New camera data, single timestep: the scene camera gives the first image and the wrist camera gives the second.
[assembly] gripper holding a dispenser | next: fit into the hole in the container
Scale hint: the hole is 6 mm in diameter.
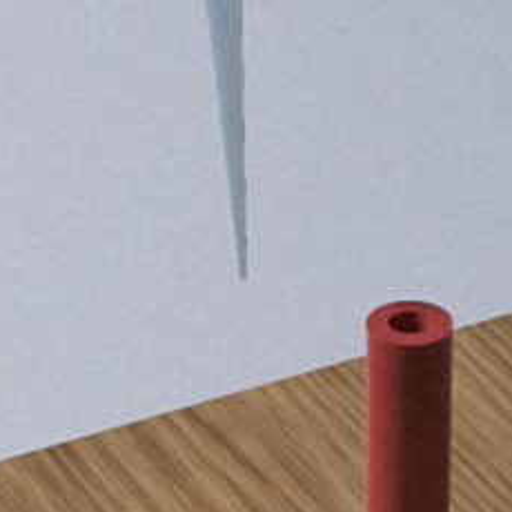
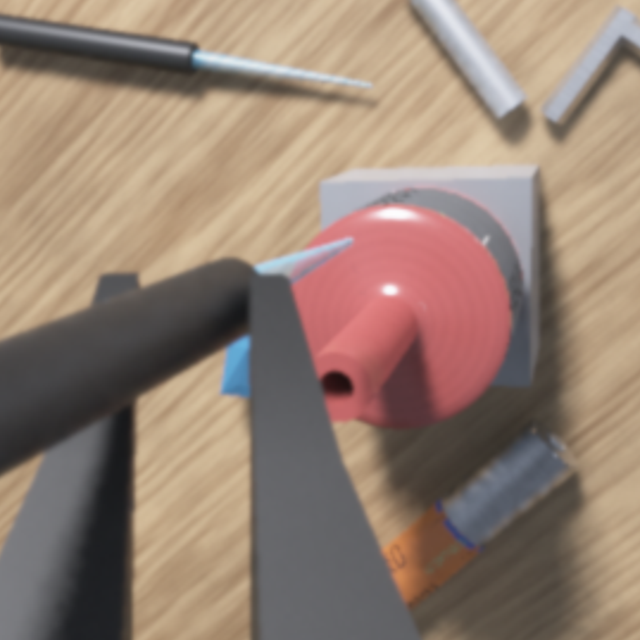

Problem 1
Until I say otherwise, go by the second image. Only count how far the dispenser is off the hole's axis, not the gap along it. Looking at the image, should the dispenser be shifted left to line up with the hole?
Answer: Yes

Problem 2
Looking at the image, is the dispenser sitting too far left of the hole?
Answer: No

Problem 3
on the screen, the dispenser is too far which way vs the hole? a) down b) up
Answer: b

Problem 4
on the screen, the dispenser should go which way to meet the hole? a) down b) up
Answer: a

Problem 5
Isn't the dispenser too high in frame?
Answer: Yes

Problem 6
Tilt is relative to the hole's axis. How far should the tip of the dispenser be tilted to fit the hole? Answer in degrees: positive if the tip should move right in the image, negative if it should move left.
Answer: -4°
